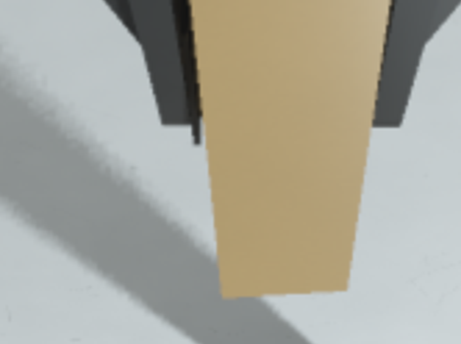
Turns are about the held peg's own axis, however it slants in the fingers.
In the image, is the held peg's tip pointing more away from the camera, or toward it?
Away

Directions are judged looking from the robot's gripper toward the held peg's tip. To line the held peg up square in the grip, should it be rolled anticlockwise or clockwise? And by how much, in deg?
Clockwise, 4.0°

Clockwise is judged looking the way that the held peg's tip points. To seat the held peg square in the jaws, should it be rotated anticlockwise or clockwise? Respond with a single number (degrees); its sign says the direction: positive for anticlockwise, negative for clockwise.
-4.0

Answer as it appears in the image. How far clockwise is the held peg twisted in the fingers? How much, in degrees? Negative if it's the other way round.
-4.0

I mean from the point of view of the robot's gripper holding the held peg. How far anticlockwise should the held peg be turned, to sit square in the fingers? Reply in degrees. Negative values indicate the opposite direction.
-4.0
